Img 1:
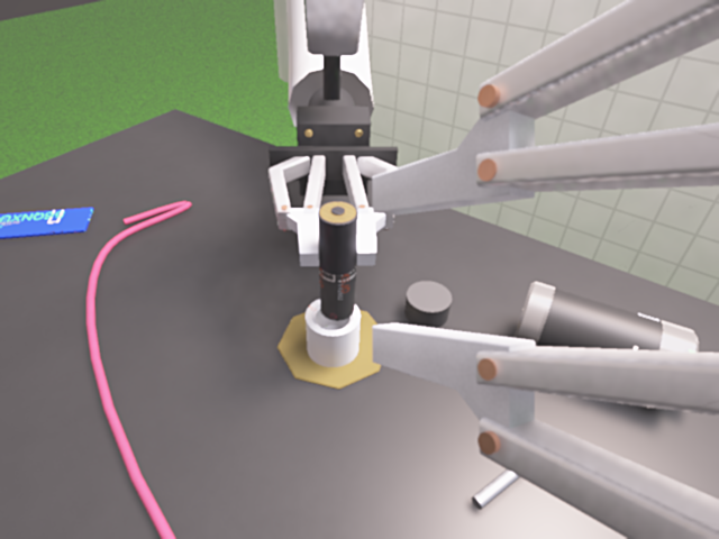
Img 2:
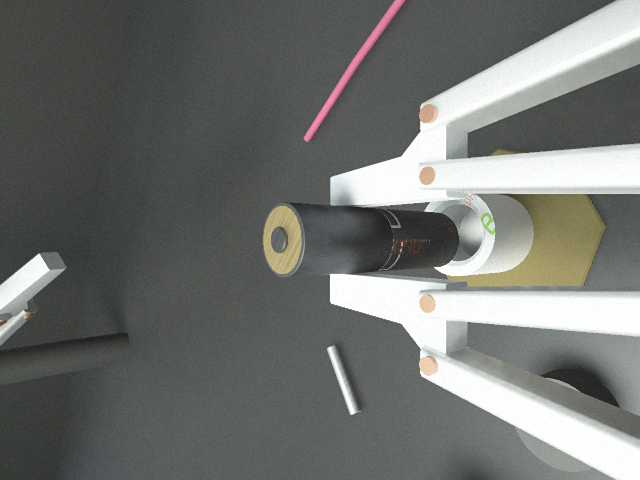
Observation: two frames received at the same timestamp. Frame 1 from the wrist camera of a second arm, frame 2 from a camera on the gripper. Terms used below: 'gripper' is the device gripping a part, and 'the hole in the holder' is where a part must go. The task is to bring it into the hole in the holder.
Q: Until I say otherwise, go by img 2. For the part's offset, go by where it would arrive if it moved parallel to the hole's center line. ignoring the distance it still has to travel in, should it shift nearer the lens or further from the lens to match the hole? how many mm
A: nearer the lens, 2.7 mm
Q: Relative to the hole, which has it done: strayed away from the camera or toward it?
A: away
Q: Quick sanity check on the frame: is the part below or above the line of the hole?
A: Below
